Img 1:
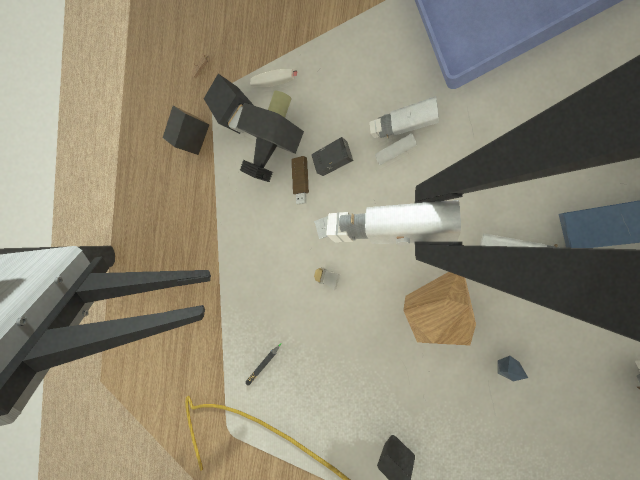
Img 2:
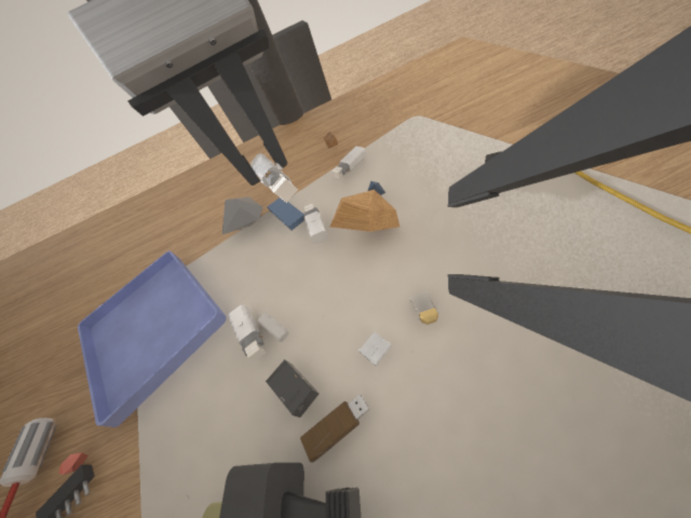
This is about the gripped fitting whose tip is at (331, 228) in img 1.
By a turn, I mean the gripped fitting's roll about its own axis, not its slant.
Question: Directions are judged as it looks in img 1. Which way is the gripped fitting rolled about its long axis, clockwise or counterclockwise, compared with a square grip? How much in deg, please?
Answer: Clockwise, 18°
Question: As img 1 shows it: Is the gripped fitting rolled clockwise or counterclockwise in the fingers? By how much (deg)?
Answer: Clockwise, 18°
